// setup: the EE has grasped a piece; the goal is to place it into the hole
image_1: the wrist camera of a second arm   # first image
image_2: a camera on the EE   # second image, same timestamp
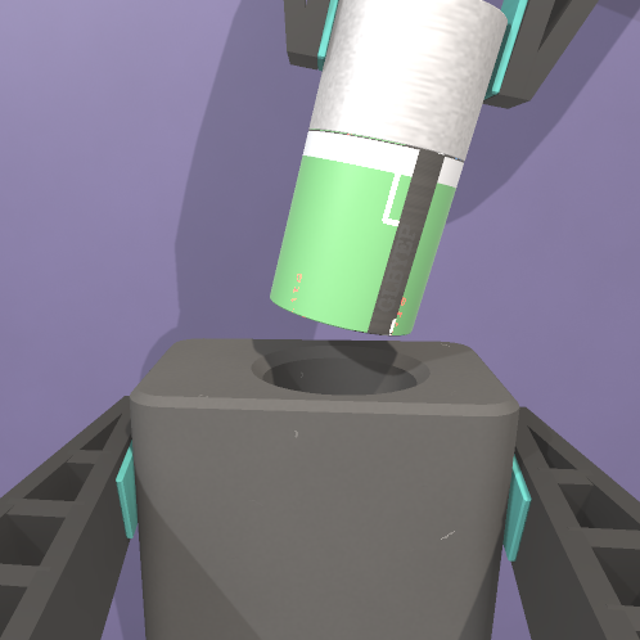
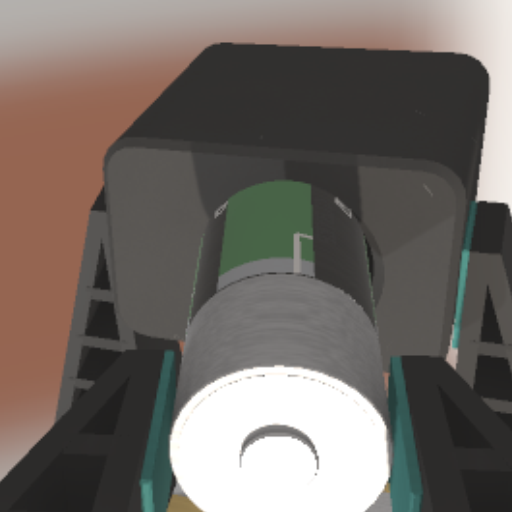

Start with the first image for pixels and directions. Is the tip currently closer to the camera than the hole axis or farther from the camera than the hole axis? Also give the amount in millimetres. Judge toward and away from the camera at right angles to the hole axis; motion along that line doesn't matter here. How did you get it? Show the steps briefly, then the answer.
The first image: tip at (339, 314), hole at (338, 367)
The second image: tip at (282, 254), hole at (292, 268)
Let g be the gap along the axis, d the offset away from the first image's camera, and s the offset to the right in the first image
s ≈ -0.2 mm
In the first image it looks 9.6 mm out along the axis: 0.96 g + 0.28 d = 9.6
In the second image it looks -1.4 mm out along the axis: 0.53 g - 0.8 d - 0.27 s = -1.4
Solving: g = 7.9 mm, d = 7.1 mm
Answer: farther, 7.1 mm
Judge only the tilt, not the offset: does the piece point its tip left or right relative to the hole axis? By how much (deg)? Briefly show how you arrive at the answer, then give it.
Tip at (339, 314)
30 mm back along its center line: (386, 141)
If it were straight, that would be at (345, 137)
The difference has a component of 41.3 px right
At about 6.14 px/mm, that's 41.3 / 6.14 = 6.7 mm
Its back end leans asin(6.7 / 30) = 13° that way, so its tip points left
Answer: left, 13°
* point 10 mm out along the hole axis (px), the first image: (340, 310)
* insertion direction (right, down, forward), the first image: [0.02, 0.95, 0.30]
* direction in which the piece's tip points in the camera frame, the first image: [-0.20, 0.93, 0.32]
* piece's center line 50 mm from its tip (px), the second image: (279, 458)
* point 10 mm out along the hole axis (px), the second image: (278, 298)
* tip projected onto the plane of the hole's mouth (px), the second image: (293, 232)
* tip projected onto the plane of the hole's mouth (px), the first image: (338, 356)
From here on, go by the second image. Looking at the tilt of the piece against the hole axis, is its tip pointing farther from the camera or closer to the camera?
farther
